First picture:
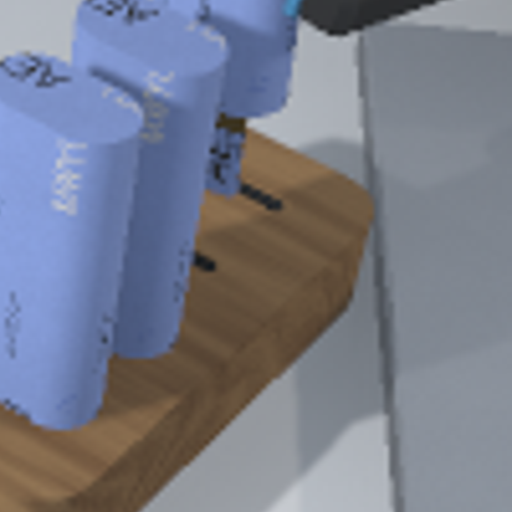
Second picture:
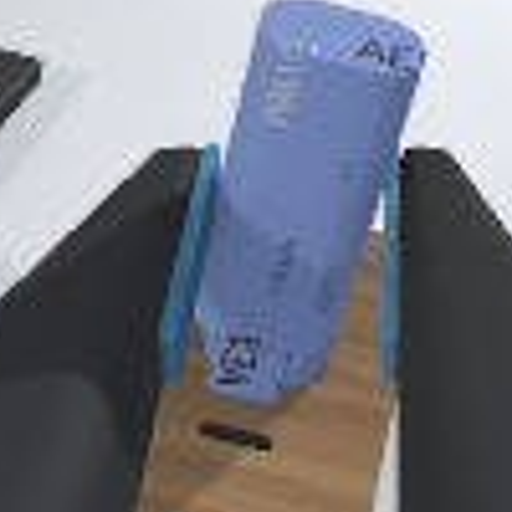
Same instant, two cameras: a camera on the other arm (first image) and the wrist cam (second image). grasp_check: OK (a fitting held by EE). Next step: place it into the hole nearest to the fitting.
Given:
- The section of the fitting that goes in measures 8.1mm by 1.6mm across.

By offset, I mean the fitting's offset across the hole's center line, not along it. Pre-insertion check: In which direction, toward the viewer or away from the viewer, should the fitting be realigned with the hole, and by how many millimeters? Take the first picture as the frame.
Toward the viewer, 1.7 mm
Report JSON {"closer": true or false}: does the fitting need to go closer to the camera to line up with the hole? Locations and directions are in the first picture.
{"closer": true}
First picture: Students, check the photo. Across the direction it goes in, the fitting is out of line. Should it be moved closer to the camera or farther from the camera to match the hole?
Closer
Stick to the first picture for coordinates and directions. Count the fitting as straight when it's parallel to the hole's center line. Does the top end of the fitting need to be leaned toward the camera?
Yes
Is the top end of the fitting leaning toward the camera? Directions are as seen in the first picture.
No
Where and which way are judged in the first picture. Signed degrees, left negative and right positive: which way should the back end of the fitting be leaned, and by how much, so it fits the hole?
+2°
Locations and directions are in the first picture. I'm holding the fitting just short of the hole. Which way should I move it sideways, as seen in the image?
Left.
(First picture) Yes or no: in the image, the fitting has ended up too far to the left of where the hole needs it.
No
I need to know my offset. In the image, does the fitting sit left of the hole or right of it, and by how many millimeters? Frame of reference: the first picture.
Right of it, 0.9 mm
